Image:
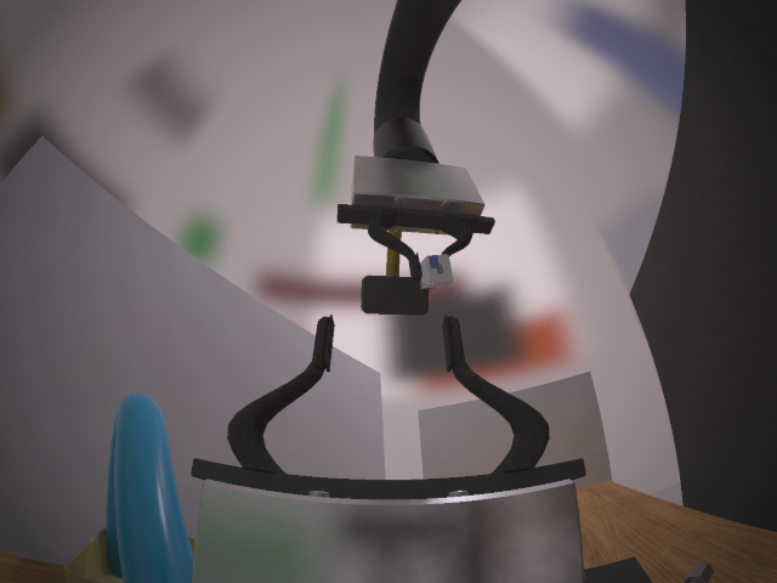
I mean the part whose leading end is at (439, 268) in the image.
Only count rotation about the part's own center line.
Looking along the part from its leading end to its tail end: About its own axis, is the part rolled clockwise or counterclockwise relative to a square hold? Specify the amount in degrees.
Counterclockwise, 8 degrees
